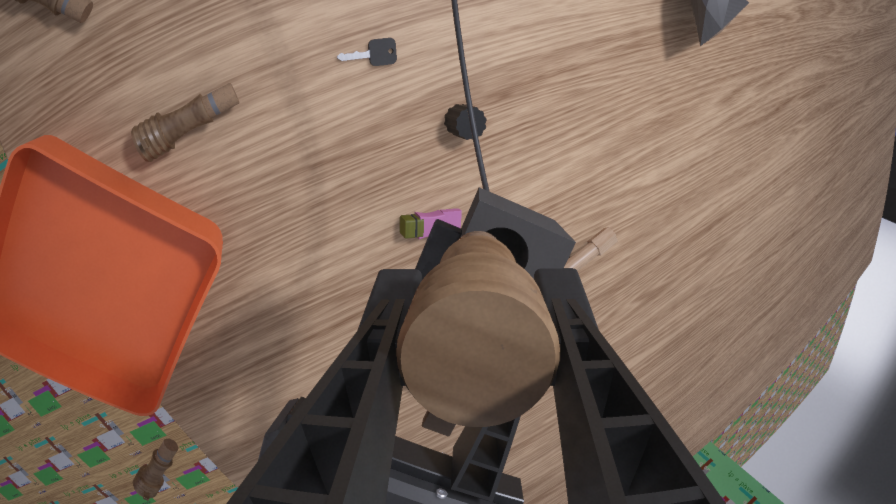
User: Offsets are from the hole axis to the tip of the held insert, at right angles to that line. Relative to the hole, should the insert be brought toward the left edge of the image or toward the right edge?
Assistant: It should be brought toward the right edge.

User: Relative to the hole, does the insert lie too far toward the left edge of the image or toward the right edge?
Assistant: It lies too far toward the left edge.

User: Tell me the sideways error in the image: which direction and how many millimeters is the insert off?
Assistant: Left, 7.2 mm
